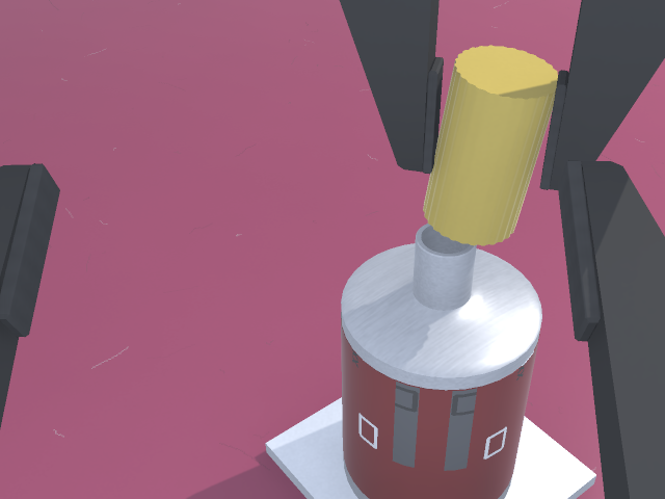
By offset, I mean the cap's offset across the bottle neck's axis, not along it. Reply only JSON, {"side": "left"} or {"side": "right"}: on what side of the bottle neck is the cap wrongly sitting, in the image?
{"side": "right"}

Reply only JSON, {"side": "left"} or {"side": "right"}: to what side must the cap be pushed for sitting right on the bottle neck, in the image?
{"side": "left"}

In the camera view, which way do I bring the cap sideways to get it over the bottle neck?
To the left

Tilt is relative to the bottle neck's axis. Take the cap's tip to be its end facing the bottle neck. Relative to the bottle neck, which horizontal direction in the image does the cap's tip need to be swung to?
Right

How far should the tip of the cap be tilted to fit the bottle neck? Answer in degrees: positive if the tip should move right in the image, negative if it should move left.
+7°

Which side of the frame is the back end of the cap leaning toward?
Right

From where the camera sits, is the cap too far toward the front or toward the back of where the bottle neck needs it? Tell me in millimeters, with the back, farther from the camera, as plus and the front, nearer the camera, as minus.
+1 mm

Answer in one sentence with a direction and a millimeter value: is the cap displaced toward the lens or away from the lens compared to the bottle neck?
It is displaced 1 mm away from the lens.
